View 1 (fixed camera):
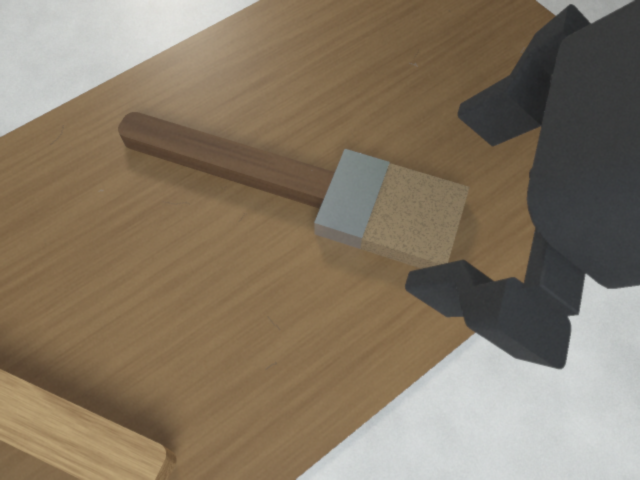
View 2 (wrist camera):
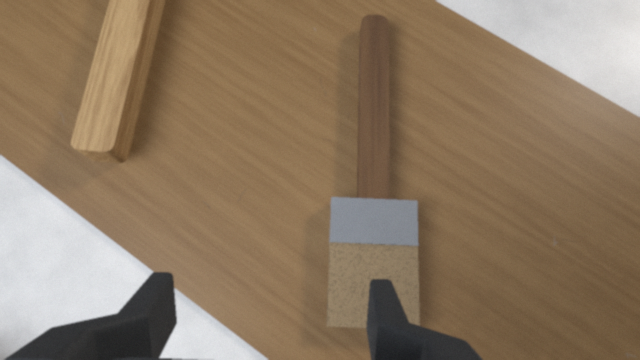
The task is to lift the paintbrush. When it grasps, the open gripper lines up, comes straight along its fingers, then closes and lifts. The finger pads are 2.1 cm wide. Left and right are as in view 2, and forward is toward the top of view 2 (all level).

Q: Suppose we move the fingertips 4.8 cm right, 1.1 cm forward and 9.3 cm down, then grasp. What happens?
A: It's held firmly, and lifts cleanly.

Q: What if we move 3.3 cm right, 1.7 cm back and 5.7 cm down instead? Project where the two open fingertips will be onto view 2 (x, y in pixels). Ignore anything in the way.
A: (282, 341) and (425, 345)

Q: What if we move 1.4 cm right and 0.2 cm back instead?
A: (215, 305) and (408, 311)

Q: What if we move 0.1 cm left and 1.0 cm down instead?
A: (179, 300) and (361, 306)
